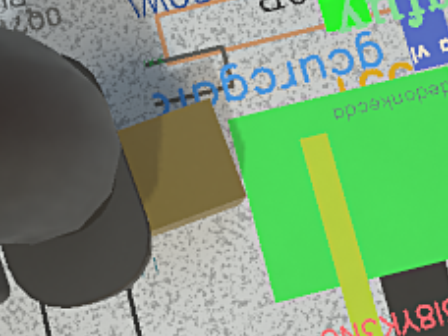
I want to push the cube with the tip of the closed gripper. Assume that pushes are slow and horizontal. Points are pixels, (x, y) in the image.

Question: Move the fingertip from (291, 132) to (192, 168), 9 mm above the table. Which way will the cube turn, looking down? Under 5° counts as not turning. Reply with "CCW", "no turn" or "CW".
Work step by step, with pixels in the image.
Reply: In the image, it goes mostly left.
The center of mass is at (178, 170). Projected to the push's height, it's at (177, 174).
The push's line passes through the center of mass.
Pushing left, through the center of mass, slides it with almost no turn.
Answer: no turn
